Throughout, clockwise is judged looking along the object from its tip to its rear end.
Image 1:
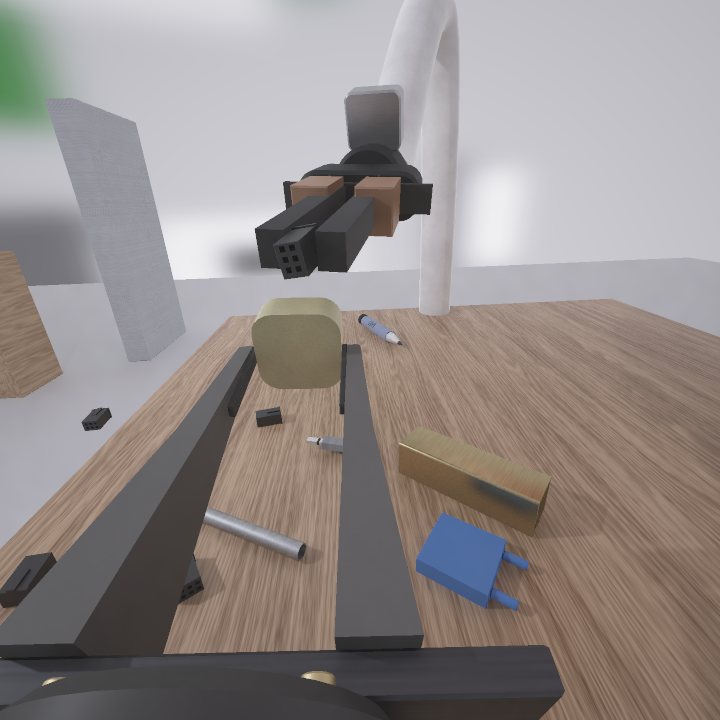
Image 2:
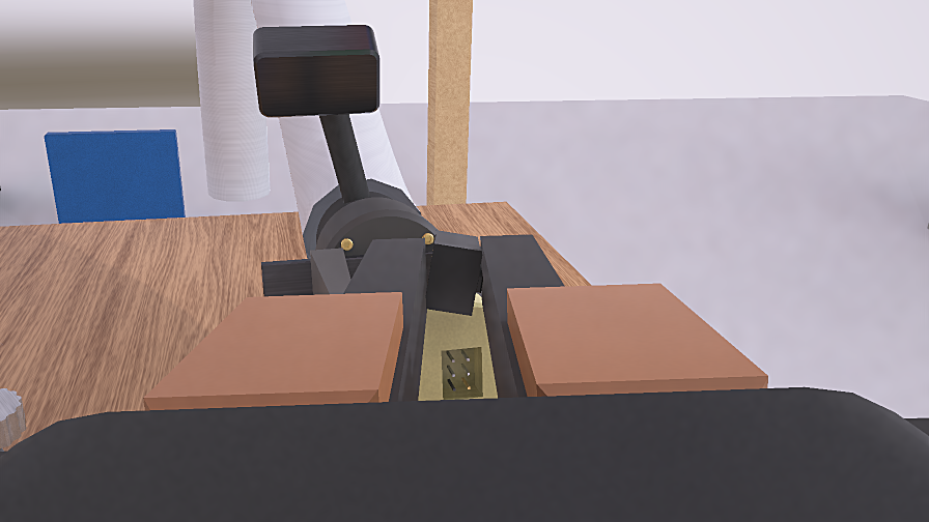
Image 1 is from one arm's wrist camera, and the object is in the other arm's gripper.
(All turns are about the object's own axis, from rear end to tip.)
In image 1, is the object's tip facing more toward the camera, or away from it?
Toward

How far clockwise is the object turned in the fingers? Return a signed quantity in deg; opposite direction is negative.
-11

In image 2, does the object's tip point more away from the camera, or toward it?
Away
